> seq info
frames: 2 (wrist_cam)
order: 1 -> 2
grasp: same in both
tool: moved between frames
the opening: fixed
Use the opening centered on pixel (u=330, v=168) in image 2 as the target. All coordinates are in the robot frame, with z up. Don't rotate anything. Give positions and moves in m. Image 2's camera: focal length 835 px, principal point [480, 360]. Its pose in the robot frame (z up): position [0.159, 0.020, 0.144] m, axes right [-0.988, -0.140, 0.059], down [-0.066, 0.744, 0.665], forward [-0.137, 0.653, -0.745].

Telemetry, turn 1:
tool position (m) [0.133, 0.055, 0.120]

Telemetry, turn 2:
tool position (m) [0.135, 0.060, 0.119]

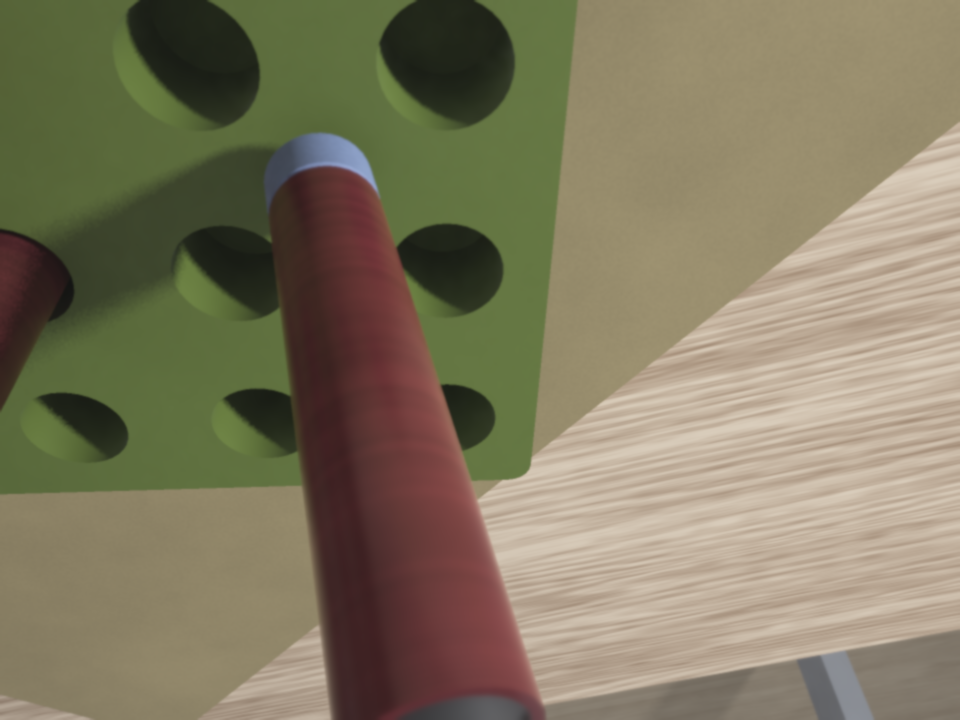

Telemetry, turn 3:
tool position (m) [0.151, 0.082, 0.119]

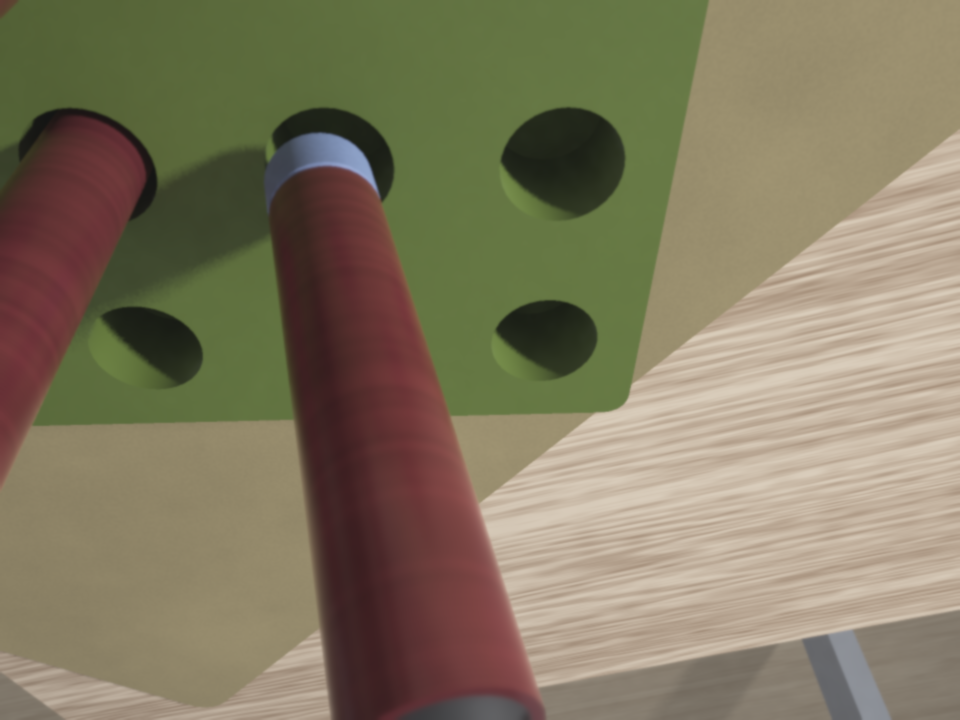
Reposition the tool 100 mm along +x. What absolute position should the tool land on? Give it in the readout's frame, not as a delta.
[0.251, 0.082, 0.119]
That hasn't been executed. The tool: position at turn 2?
[0.135, 0.060, 0.119]
